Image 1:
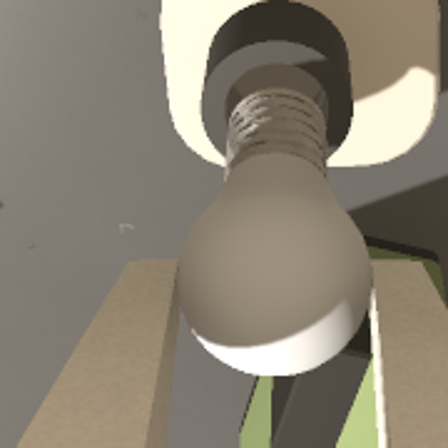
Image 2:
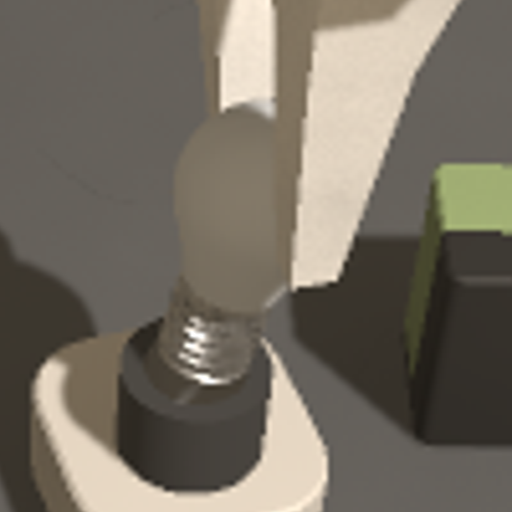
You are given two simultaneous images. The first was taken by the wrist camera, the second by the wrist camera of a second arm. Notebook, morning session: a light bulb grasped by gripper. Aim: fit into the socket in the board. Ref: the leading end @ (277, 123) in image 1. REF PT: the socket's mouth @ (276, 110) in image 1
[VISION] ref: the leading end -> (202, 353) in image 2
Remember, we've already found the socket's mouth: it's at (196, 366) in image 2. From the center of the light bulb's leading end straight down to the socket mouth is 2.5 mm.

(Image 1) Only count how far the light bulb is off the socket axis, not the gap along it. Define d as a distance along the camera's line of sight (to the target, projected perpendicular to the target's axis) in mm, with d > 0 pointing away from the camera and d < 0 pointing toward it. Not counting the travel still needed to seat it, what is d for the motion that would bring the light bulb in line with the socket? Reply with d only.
-0.7
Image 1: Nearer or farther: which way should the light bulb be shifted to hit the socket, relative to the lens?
Nearer
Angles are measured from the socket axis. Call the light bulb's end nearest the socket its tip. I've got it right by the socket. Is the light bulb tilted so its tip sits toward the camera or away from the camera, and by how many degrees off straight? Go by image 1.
Tip toward the camera, 12°
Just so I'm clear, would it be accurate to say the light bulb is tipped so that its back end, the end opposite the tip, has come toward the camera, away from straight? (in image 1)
No
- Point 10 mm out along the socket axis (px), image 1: (275, 145)
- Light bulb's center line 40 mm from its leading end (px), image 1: (273, 347)
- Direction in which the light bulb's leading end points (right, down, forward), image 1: [0.00, -0.75, 0.67]
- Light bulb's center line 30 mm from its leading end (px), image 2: (265, 187)
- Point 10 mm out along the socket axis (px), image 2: (201, 315)
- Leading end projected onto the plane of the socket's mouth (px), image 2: (201, 365)
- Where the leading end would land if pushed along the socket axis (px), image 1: (277, 115)
